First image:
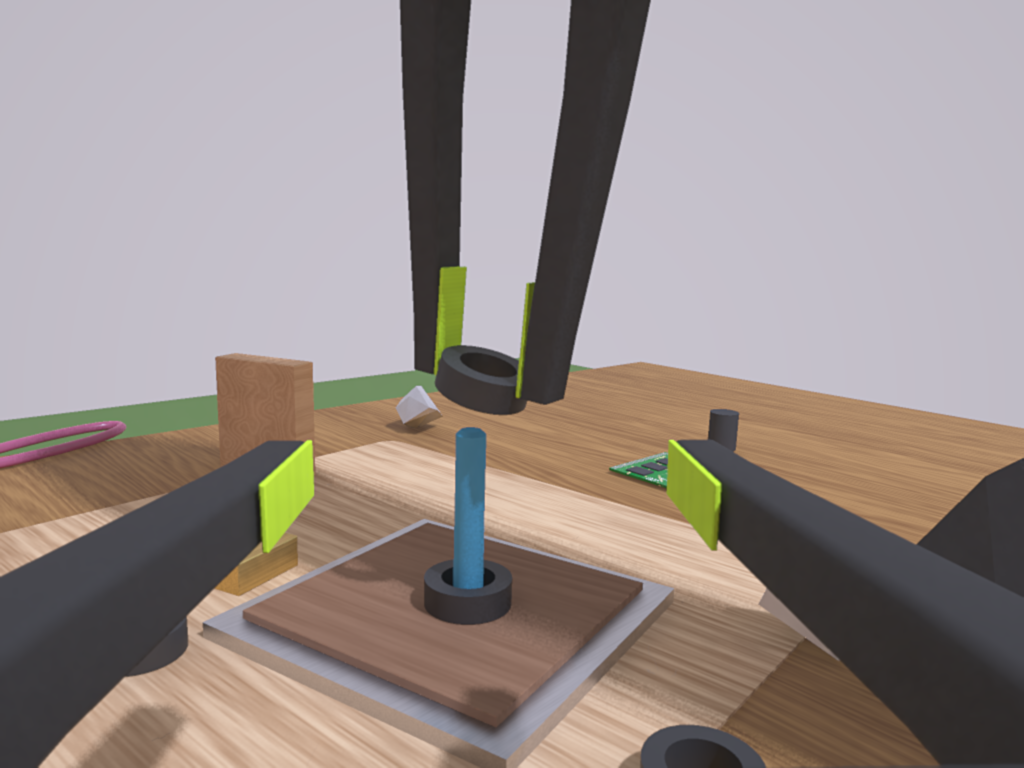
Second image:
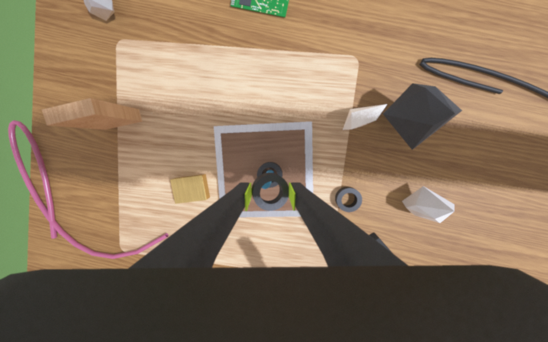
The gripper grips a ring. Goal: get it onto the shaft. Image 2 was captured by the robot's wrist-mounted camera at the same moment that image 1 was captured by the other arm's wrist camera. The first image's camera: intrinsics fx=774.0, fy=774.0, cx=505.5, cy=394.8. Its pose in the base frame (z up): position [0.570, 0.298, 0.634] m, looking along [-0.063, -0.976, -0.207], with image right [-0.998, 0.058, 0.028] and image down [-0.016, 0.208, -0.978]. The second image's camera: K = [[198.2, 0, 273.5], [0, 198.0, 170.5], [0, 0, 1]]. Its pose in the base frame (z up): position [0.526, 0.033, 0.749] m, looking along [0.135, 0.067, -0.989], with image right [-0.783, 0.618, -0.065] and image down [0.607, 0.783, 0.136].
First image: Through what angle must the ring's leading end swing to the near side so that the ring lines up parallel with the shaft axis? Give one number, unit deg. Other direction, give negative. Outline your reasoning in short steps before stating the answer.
If it were straight, the ring would be seen about 78° from end-on
It's seen about 68° from end-on
Its rear end leans 78 - 68 = 10° to the near side, so its leading end points to the far side
=> 10

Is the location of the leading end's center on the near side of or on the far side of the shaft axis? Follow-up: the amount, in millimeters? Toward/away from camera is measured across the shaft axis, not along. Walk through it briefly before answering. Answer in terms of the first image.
The first image: leading end at [480, 393], shaft at [471, 429]
The second image: leading end at [268, 189], shaft at [264, 184]
Let g be the gap along the axis, d the offset away from the first image's camera, and s the offset to the right in the first image
s ≈ 2.8 mm
In the first image it looks 11.7 mm out along the axis: 0.97 g + 0.25 d = 11.7
In the second image it looks 5.6 mm across the axis (right is positive): -0.91 d + 0.42 s = 5.6
Solving: g = 13.3 mm, d = -4.9 mm
=> 4.9 mm to the near side

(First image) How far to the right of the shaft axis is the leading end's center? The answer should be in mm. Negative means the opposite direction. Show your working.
Leading end at [480, 393], shaft at [471, 429]
Gap along the axis ≈ 13.3 mm
Pushed straight on, it lands at [479, 433]
Its miss has a component of 8.4 px right
Scale that way ≈ 3.05 px/mm
Offset = 8.4 / 3.05 = 2.8 mm
=> 2.8
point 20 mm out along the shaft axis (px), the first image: [472, 370]
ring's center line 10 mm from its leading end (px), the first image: [488, 365]
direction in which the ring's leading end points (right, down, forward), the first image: [-0.26, 0.89, 0.37]
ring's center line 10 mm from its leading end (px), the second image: [271, 192]
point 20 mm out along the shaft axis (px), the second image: [262, 189]
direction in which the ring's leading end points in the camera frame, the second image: [-0.23, -0.14, 0.96]
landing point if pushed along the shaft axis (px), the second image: [270, 186]

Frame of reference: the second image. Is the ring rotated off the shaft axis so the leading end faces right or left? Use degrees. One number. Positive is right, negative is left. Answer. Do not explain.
-17

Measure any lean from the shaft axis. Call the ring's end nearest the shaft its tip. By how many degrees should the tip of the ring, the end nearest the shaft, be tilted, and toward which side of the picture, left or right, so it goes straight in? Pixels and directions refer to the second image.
17° to the right

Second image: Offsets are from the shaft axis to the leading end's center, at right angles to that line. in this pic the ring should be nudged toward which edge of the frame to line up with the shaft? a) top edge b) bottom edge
a

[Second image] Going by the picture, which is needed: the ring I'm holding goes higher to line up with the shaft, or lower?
higher
